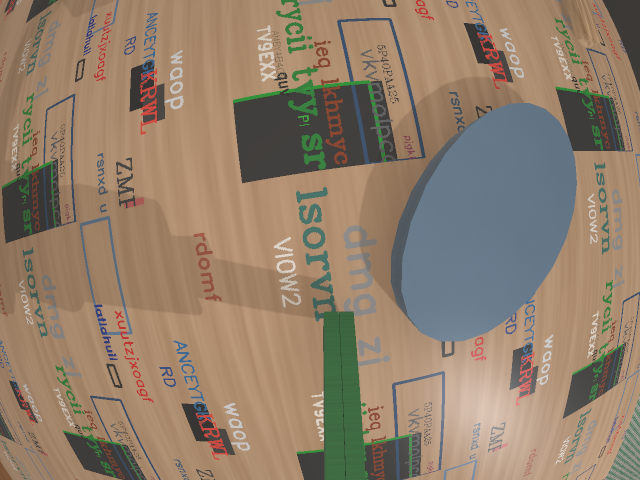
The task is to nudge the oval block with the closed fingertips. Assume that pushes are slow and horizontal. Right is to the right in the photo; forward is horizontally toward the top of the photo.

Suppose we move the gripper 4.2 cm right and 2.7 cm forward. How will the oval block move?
It slides along with almost no turn.
